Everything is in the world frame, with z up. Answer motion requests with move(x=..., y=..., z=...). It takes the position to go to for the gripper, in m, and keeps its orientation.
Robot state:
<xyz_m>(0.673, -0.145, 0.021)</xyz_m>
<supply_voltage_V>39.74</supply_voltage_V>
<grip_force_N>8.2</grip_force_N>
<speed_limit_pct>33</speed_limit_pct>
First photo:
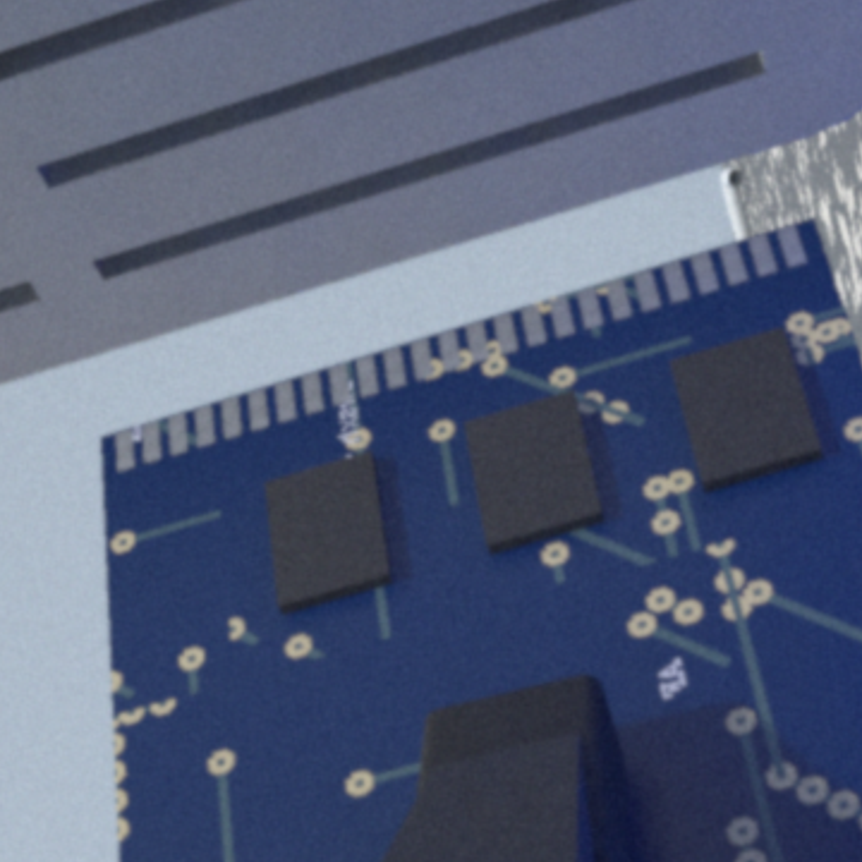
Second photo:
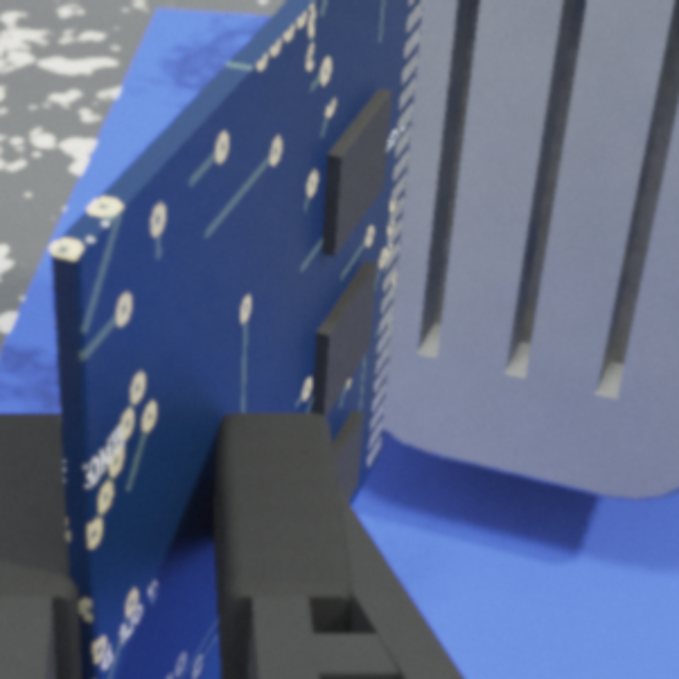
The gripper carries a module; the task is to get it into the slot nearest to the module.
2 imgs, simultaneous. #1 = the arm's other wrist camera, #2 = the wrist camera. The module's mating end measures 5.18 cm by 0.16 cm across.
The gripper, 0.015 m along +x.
move(x=0.688, y=-0.145, z=0.021)
